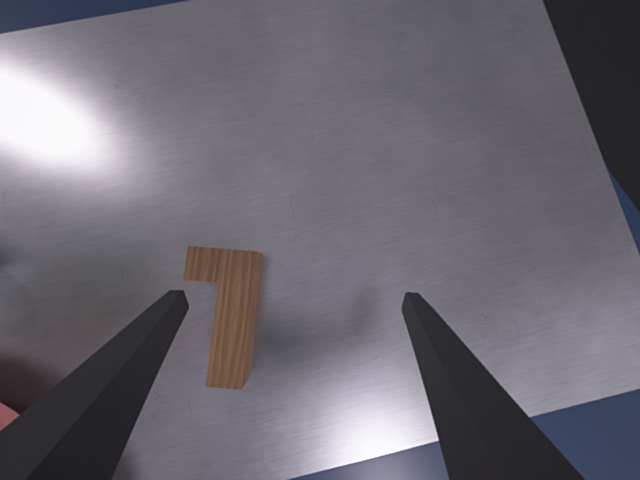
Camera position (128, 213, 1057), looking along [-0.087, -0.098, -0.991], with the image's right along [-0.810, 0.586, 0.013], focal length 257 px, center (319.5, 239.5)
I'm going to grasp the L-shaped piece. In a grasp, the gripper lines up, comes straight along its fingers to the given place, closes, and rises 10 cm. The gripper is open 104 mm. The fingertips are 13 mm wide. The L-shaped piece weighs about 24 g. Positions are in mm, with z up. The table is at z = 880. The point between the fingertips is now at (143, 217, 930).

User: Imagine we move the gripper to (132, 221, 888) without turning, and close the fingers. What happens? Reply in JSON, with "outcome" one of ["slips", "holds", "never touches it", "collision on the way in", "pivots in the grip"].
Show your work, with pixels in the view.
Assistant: Open fingertips: (238, 286) and (399, 287)
Their height above the table: 8 mm
Way in: a finger hits the L-shaped piece at (225, 313).
Answer: {"outcome": "collision on the way in"}
